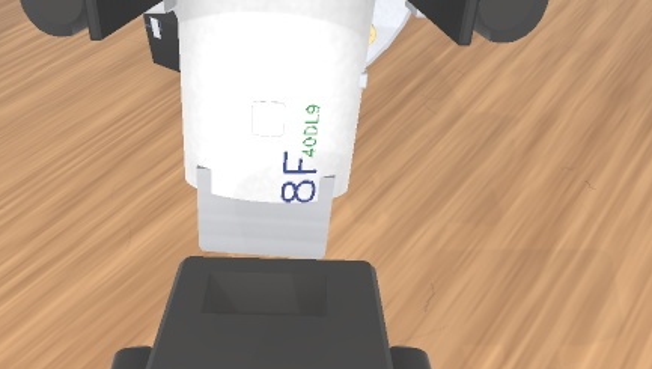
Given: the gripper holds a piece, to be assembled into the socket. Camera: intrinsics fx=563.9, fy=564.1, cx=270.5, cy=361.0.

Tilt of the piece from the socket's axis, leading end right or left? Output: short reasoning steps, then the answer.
Leading end at (263, 238)
20 mm back along its center line: (271, 80)
If it were straight, that would be at (262, 80)
The difference has a component of 8.9 px right
At about 8.81 px/mm, that's 8.9 / 8.81 = 1.0 mm
Its back end leans asin(1.0 / 20) = 3° that way, so its leading end points left
Final answer: left
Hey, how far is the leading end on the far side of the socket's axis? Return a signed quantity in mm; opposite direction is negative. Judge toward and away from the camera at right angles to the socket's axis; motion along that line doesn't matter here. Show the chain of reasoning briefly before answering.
Leading end at (263, 238), socket at (265, 293)
Gap along the axis ≈ 11.1 mm
Pushed straight in, it lands at (264, 305)
Its miss has a component of 12.6 px towards the camera
Scale that way ≈ 3.76 px/mm
Offset = 12.6 / 3.76 = 3.4 mm
Final answer: -3.4
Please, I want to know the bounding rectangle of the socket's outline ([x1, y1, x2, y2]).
[200, 271, 327, 317]
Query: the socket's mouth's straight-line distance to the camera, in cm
8.8 cm
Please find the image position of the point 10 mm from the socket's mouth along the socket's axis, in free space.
(265, 234)
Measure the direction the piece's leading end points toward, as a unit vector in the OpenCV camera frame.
[-0.05, 0.75, 0.65]
